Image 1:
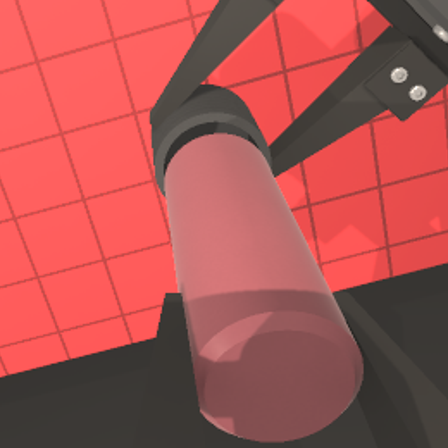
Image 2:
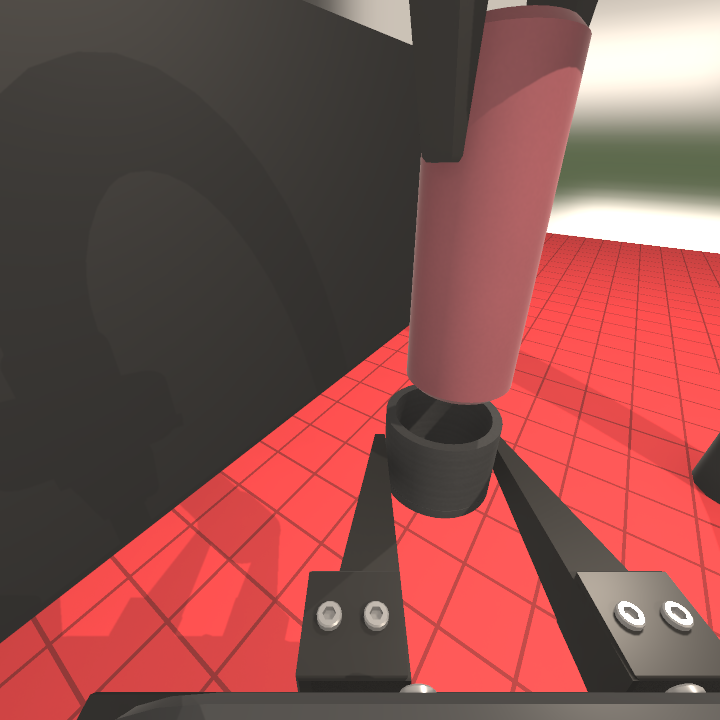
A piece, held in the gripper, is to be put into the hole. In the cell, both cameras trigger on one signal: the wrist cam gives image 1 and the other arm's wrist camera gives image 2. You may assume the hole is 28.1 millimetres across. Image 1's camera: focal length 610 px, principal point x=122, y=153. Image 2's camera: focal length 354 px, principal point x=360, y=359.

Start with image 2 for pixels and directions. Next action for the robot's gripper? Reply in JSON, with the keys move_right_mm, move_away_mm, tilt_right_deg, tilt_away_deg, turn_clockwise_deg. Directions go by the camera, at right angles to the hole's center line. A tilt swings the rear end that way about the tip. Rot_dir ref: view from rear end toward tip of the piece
{"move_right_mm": -2.6, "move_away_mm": 0.6, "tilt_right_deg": 0, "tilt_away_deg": 0, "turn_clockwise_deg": 0}
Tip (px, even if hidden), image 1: x=215, y=178
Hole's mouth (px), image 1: x=212, y=167
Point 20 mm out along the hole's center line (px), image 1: x=222, y=201
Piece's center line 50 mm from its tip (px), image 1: x=251, y=296
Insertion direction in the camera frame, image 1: [0.00, -0.42, 0.91]
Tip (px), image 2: x=456, y=380
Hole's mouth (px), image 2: x=442, y=412
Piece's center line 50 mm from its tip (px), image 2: x=485, y=176
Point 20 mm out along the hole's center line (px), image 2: x=450, y=351
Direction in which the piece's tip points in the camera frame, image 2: [0.00, 0.89, 0.46]
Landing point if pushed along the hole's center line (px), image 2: x=451, y=414
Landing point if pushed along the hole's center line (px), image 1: x=210, y=159
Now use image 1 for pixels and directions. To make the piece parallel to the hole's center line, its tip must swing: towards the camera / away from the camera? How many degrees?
0 degrees
